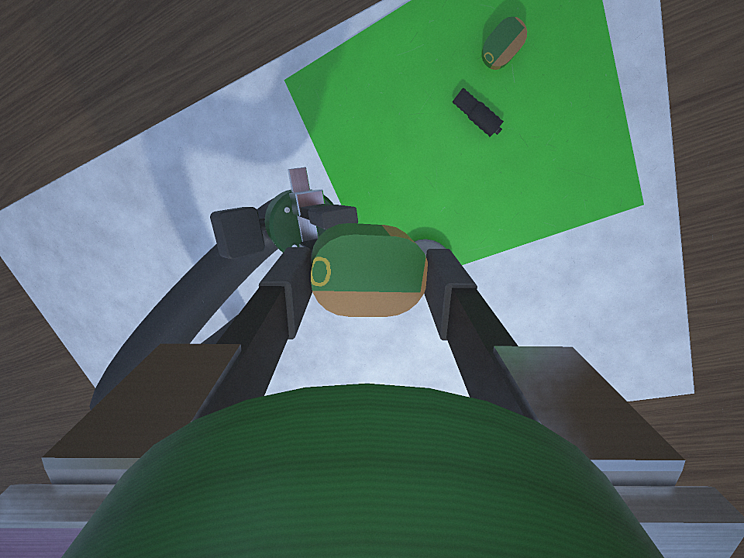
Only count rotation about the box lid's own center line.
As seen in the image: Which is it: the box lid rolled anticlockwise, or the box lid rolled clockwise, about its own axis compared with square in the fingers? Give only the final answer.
Clockwise

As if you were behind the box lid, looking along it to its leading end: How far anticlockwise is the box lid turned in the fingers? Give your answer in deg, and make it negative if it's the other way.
-4

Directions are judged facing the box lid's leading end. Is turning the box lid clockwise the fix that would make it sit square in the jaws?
Yes

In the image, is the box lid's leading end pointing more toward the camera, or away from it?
Away

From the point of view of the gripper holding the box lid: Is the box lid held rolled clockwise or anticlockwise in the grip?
Clockwise
